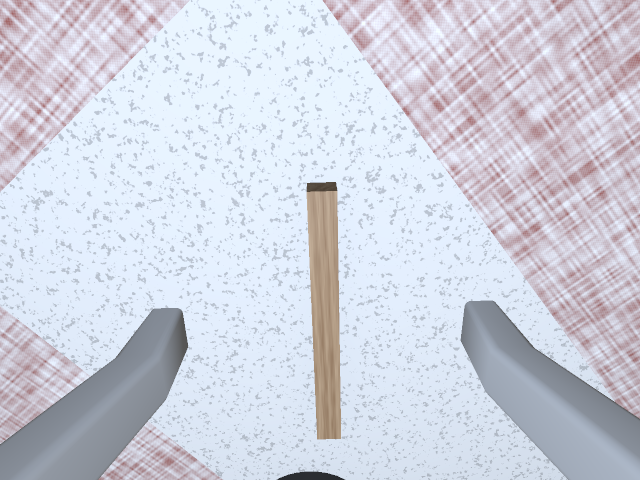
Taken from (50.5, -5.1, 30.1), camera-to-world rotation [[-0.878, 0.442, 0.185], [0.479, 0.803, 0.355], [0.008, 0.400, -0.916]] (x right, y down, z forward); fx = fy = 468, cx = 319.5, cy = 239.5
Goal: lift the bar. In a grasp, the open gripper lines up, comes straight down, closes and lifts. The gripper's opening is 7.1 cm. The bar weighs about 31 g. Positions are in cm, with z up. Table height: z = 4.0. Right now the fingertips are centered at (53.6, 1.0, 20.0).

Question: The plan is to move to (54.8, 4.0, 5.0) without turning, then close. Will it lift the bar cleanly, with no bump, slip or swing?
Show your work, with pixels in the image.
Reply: Open fingertips: (265, 226) and (388, 223)
Their height above the table: 1.0 cm
Way in: clear.
The fingers overlap it by 0.8 cm from their tips.
Width at the pads: 1.6 cm
Once gripped, the pads press on it head-on.
Weight: about 31 g
Center of mass: (325, 322), 6.7 cm horizontally from the middle of where it's gripped
The pads can hold that.
Answer: Yes.

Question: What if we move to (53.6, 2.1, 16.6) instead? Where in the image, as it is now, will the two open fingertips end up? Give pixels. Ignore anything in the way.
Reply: (231, 294) and (445, 289)

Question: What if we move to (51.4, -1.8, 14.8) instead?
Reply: (232, 147) and (449, 141)

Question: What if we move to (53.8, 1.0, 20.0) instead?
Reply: (180, 332) and (456, 325)

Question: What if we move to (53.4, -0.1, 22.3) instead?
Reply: (133, 348) and (481, 340)
